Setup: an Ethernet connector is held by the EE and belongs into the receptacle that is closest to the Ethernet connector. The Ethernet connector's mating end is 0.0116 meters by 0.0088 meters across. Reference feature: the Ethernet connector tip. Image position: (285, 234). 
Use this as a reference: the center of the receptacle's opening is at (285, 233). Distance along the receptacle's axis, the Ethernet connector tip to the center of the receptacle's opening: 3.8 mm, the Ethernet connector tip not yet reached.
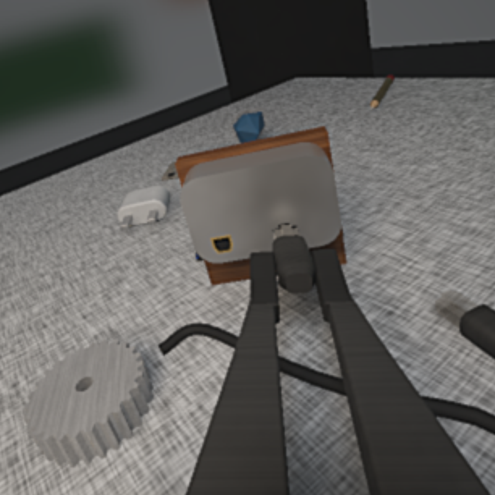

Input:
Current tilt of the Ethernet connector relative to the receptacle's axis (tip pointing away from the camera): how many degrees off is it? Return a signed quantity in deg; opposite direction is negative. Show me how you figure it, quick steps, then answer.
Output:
If it were straight, the Ethernet connector would be seen about 31° from end-on
It's seen about 25° from end-on
Its tail end leans 31 - 25 = 6° towards the camera, so its tip points away from the camera
Final answer: 6

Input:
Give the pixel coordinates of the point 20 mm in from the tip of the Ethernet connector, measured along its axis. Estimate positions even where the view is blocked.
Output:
(290, 252)

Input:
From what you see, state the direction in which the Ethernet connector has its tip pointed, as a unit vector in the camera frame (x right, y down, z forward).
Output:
[0.03, -0.31, 0.95]

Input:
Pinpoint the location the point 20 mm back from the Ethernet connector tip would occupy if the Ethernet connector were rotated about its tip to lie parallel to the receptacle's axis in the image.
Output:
(289, 257)

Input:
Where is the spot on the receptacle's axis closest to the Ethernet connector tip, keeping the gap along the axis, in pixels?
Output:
(286, 237)
